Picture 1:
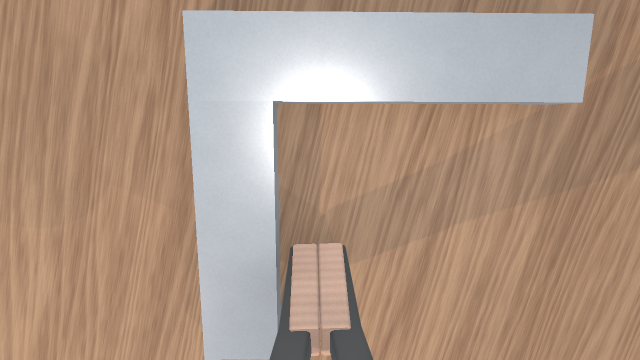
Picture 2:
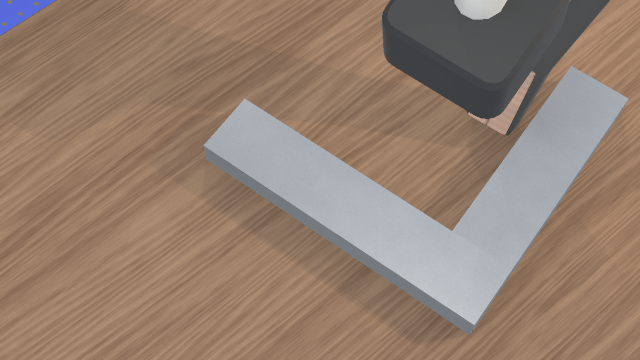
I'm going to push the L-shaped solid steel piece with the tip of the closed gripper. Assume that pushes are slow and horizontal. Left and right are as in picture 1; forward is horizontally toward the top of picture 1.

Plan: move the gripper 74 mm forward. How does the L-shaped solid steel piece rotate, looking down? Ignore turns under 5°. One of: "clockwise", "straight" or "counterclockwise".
straight
